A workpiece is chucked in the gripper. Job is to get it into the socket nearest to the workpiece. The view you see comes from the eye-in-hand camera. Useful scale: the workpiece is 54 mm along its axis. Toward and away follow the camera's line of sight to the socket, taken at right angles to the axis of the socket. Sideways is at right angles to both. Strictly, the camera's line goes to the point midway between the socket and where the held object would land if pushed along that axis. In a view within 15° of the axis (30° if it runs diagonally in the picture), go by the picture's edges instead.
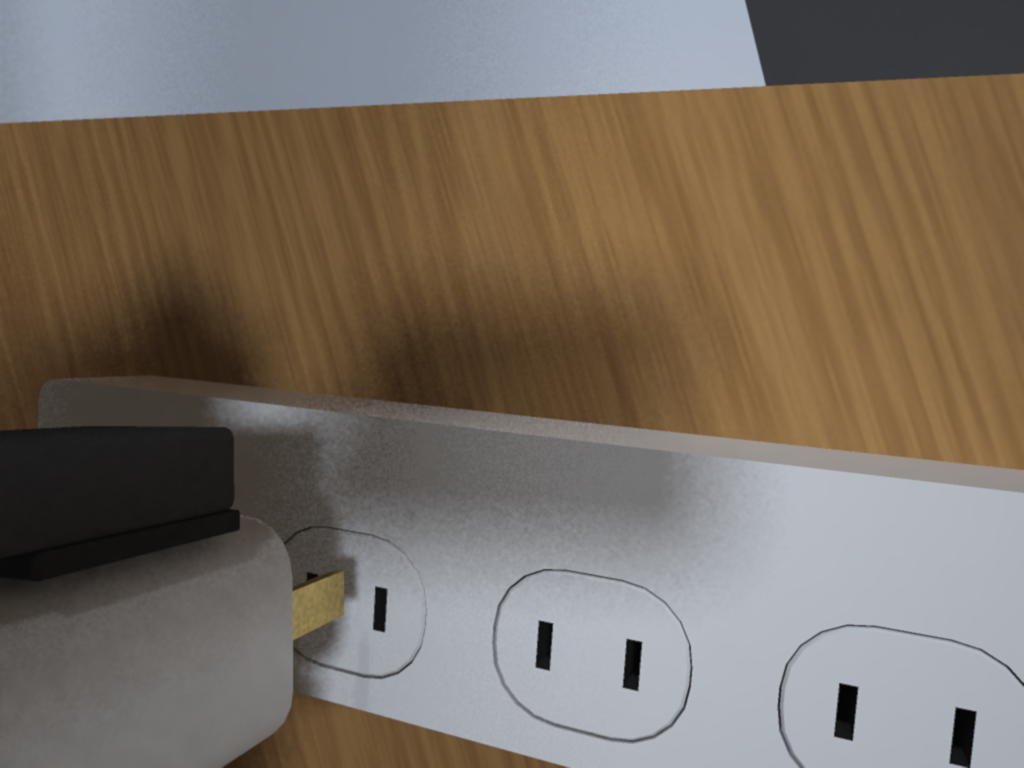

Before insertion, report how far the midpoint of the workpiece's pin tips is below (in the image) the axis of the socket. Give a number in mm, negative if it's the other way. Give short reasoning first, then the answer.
Leading end at x=304, y=587, socket at x=345, y=601
Gap along the axis ≈ 8.7 mm
Pushed straight in, it lands at x=337, y=571
Its miss has a component of 30.2 px up in the image
Scale that way ≈ 6.38 px/mm
Offset = 30.2 / 6.38 = 4.7 mm
Answer: -4.7
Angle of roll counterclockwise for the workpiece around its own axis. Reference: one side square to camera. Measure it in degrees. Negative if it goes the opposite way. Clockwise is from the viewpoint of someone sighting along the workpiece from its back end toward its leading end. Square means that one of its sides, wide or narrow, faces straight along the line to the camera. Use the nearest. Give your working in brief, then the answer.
Across its leading end, its midline runs from x=304, y=566 to x=304, y=609
Square to the camera, that would run from x=297, y=567 to x=311, y=608
So it's rolled about 23° clockwise
Answer: -23
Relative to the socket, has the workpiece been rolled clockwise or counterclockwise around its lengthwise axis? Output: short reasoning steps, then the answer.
Across its leading end, its midline runs from x=304, y=566 to x=304, y=609
Matched to the socket, that would run from x=305, y=566 to x=302, y=609
So it's rolled about 6° counterclockwise
Answer: counterclockwise
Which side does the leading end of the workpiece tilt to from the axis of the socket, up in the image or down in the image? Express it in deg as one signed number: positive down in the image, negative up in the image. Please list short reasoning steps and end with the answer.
Leading end at x=304, y=587
30 mm back along its center line: x=135, y=656
If it were straight, that would be at x=137, y=670
The difference has a component of 12.8 px up in the image
At about 9.18 px/mm, that's 12.8 / 9.18 = 1.4 mm
Its back end leans asin(1.4 / 30) = 3° that way, so its leading end points down in the image
Answer: 3
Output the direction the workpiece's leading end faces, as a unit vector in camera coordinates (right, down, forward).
[0.36, 0.01, 0.93]
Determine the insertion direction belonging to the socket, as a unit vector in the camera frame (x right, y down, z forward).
[0.35, -0.04, 0.94]
